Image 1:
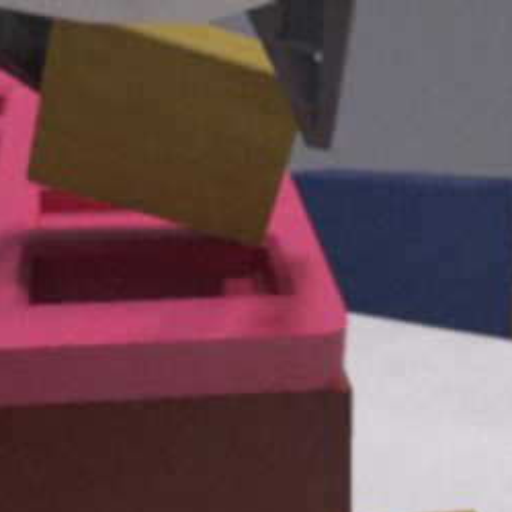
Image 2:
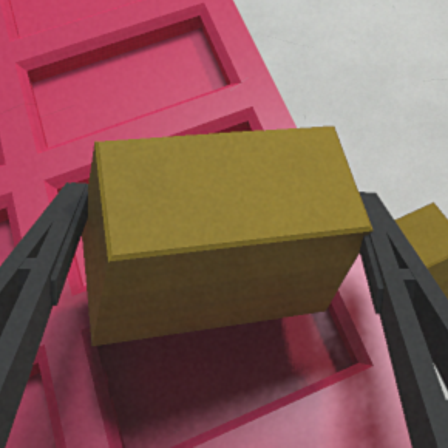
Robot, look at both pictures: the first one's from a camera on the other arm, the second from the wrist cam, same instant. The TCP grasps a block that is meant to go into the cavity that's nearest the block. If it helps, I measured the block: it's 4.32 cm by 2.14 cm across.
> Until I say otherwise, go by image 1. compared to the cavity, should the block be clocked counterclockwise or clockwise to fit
counterclockwise
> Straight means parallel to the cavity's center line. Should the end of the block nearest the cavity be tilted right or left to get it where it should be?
right
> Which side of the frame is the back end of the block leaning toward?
Right
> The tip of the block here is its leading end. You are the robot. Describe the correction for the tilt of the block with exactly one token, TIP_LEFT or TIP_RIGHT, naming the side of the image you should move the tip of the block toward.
TIP_RIGHT
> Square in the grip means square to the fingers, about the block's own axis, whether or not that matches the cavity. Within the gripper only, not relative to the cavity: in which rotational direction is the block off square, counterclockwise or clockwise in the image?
Counterclockwise
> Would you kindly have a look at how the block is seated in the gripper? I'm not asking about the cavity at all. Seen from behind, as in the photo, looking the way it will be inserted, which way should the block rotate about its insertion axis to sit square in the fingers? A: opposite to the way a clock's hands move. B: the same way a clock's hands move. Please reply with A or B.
B
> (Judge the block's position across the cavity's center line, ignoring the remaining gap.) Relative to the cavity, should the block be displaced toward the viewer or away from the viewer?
Toward the viewer
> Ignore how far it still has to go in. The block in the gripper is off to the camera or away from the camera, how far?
Away from the camera, 11 mm.
